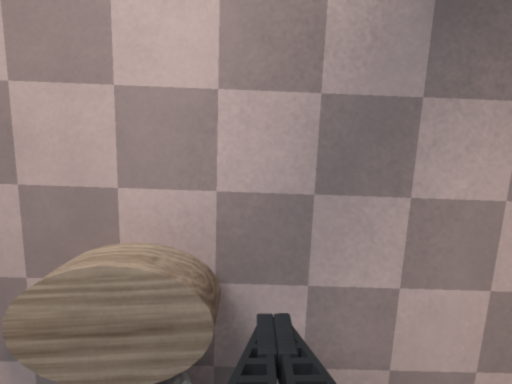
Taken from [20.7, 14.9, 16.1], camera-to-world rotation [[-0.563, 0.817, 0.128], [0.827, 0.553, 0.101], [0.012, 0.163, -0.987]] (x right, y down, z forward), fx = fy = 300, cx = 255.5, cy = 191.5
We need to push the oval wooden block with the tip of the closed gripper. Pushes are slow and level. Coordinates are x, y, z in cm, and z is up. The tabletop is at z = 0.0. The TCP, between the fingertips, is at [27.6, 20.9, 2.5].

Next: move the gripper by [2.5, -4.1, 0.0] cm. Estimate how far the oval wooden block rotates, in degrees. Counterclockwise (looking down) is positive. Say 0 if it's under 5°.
0

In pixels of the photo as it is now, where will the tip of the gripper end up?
[176, 322]

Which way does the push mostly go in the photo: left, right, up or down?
left

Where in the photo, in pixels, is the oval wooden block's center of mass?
[123, 311]

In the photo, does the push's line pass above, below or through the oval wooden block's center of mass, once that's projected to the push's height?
Through it

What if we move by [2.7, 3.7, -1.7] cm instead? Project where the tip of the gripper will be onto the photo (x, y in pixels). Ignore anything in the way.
[296, 377]

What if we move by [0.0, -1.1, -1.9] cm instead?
[254, 296]

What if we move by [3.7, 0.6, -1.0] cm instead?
[241, 372]

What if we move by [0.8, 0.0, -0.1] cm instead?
[264, 336]

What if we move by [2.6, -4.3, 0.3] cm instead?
[170, 326]
